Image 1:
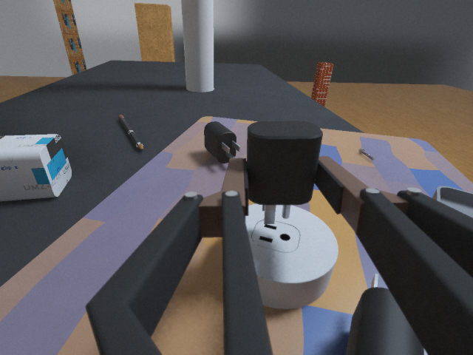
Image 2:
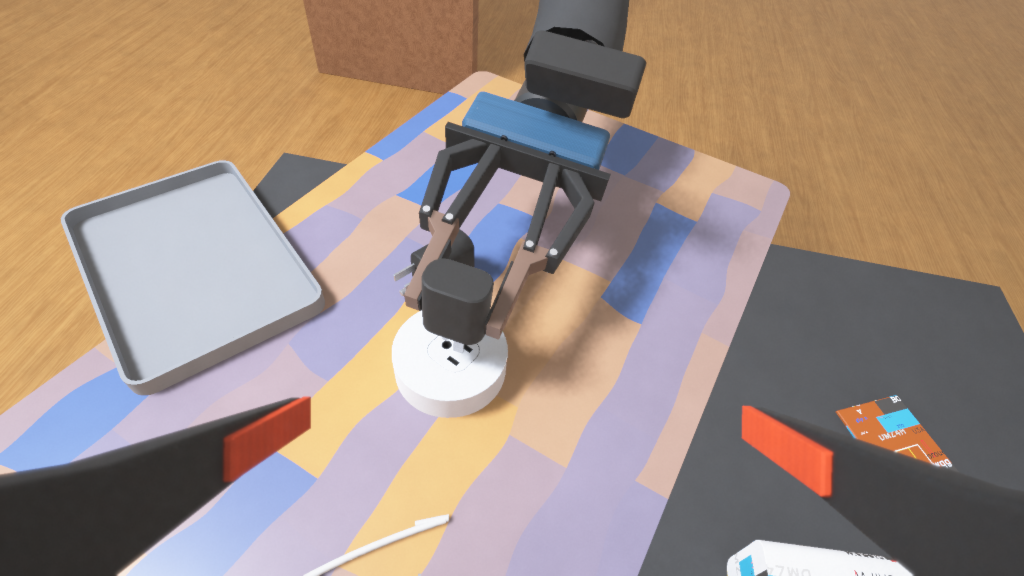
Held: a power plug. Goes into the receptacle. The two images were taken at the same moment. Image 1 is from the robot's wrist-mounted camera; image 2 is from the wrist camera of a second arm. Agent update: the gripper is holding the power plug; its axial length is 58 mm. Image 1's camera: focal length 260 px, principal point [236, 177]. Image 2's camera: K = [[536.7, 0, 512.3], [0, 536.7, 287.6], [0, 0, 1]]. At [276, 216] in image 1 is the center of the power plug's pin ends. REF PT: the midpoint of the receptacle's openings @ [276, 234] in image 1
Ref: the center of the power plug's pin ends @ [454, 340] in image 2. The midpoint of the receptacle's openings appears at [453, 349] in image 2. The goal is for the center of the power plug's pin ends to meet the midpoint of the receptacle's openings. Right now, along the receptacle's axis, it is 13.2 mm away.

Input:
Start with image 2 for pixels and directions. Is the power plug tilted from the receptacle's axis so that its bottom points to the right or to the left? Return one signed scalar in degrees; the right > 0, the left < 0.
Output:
-3
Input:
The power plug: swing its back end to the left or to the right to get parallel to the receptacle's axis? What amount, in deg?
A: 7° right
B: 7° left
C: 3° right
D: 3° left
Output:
D
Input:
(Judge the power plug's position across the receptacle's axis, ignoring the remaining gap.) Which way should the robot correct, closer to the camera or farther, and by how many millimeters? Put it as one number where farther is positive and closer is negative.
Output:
+2.1 mm
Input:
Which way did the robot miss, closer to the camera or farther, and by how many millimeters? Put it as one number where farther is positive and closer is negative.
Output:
-2.1 mm
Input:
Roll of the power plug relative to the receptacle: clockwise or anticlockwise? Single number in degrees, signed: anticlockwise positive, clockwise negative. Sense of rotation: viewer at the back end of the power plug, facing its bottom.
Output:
19
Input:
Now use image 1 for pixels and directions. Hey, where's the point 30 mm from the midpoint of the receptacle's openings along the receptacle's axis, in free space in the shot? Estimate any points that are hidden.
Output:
[281, 196]
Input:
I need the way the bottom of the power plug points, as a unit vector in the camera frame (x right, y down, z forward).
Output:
[0.00, 0.86, 0.51]
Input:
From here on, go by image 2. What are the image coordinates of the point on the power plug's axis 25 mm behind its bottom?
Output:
[455, 316]
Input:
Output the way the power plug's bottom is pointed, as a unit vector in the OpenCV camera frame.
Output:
[-0.12, 0.64, 0.76]
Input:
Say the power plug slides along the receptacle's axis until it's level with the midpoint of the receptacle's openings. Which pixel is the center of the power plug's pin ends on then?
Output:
[454, 352]
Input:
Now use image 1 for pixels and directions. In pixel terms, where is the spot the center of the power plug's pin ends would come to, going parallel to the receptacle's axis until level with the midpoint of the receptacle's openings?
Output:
[273, 232]
